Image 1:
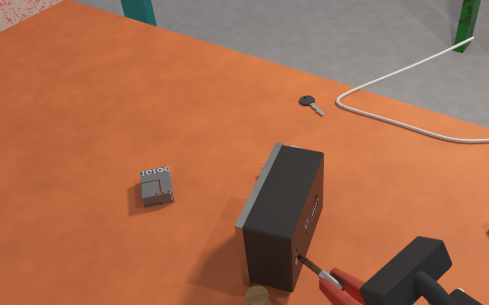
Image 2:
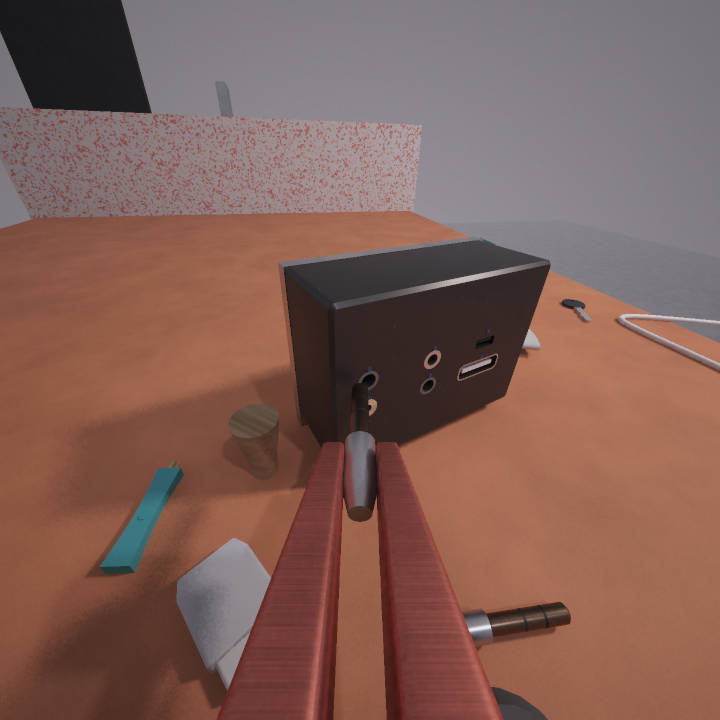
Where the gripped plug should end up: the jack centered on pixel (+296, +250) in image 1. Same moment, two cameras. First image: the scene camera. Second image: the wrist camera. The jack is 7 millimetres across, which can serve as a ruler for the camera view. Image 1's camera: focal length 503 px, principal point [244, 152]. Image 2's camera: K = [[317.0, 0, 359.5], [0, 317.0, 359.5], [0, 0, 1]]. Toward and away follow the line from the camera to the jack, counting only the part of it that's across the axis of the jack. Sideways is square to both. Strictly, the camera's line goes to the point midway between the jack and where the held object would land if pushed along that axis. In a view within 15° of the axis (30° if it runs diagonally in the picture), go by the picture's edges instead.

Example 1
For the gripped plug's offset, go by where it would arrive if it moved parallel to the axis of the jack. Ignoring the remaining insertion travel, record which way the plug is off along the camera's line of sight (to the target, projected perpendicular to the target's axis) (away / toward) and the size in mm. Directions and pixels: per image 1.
Toward, 5 mm

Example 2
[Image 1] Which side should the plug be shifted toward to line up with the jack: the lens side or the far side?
the far side

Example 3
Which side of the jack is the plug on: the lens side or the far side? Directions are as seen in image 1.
the lens side

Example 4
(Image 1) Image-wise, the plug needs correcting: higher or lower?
Higher

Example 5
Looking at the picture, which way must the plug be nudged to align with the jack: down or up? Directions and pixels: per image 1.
Up

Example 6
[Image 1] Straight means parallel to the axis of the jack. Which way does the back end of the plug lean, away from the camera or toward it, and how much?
Toward the camera, 22 degrees.

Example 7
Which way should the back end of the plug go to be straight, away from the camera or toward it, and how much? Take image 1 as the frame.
Away from the camera, 22 degrees.

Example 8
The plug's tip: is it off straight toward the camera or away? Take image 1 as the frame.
Away, by 22°.

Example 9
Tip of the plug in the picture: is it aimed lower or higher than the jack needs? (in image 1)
higher

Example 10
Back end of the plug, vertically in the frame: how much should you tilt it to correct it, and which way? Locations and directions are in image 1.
21°, up
